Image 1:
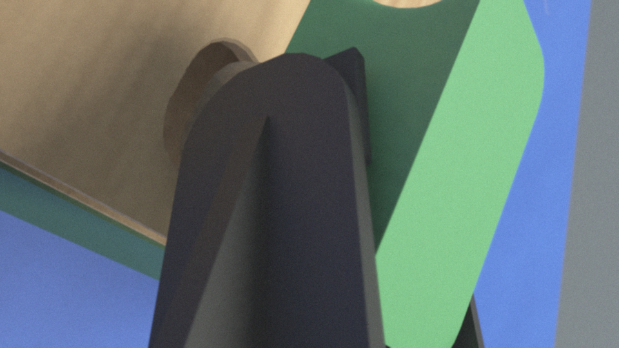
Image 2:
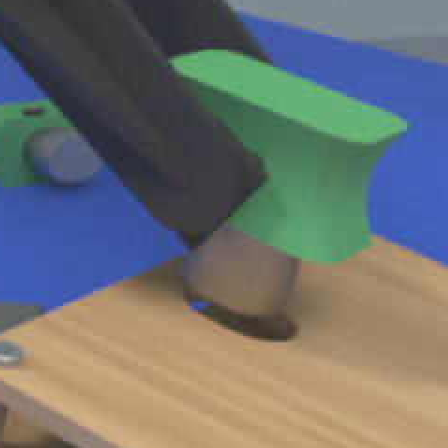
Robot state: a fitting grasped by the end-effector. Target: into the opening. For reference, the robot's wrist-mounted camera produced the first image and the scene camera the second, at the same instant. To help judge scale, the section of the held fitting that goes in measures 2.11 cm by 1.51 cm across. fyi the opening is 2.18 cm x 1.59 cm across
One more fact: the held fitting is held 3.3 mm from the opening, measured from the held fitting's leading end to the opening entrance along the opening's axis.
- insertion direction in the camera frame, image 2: [-0.21, 0.91, 0.37]
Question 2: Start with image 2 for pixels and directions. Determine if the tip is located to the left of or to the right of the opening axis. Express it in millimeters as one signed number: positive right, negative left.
-2.5
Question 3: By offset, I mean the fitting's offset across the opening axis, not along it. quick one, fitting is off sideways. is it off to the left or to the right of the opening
to the left
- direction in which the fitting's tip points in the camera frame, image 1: [-0.76, -0.17, 0.63]
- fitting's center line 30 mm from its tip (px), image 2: (273, 141)
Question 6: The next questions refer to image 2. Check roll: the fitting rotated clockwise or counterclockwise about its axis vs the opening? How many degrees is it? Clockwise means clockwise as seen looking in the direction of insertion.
0.0 deg
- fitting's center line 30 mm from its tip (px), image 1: (399, 159)
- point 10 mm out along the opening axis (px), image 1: (263, 117)
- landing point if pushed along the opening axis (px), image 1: (212, 126)
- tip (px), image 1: (227, 129)
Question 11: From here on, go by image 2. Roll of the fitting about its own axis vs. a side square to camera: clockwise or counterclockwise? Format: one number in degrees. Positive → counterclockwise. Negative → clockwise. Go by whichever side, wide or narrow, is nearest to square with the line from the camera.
-24.1
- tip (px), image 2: (232, 291)
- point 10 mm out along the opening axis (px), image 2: (254, 263)
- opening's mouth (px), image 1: (217, 110)
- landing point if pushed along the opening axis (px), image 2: (228, 307)
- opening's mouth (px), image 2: (241, 311)
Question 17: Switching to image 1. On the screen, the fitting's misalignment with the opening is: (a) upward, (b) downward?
(b) downward
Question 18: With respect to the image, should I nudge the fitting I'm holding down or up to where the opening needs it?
up
